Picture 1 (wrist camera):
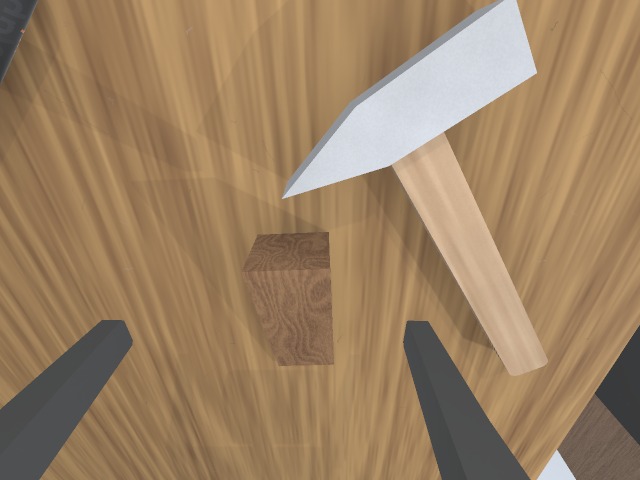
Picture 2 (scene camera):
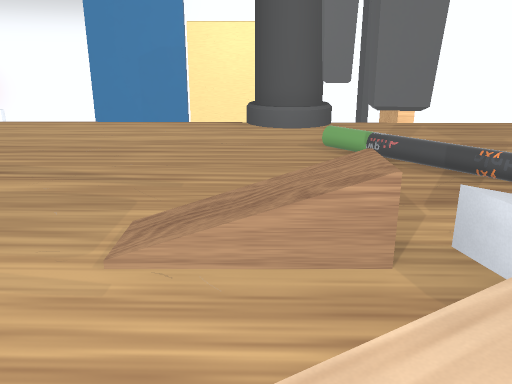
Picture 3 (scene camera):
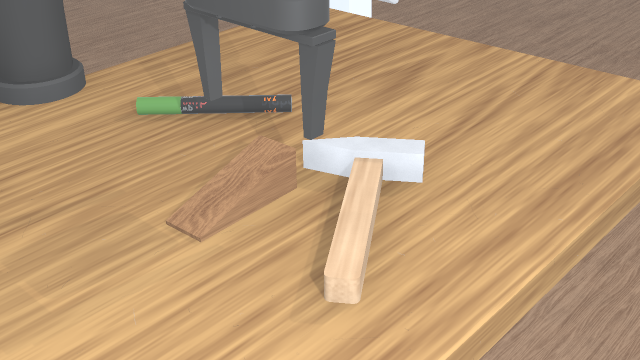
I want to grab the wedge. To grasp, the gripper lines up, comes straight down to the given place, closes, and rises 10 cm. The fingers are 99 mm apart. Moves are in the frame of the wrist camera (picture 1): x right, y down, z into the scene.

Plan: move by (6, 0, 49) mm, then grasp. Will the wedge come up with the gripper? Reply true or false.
true

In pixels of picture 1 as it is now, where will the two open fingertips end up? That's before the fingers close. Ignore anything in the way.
(201, 301) and (389, 301)
